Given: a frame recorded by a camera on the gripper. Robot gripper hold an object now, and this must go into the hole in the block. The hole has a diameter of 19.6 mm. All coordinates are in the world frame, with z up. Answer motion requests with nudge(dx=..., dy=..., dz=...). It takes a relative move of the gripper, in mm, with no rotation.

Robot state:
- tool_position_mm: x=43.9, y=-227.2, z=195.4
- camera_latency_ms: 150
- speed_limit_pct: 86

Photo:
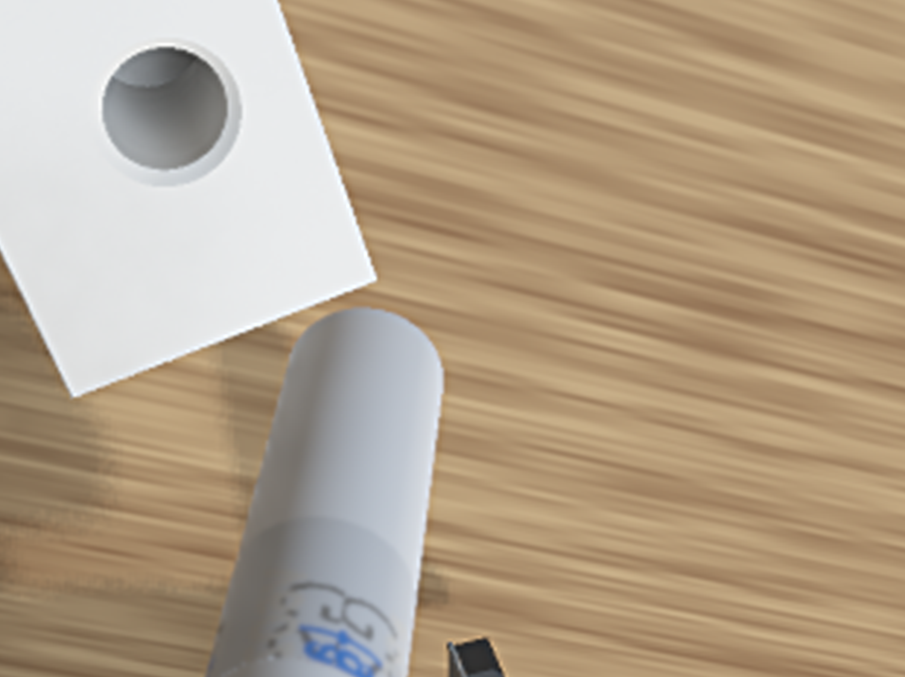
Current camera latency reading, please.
150 ms
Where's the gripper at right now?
x=43.9, y=-227.2, z=195.4
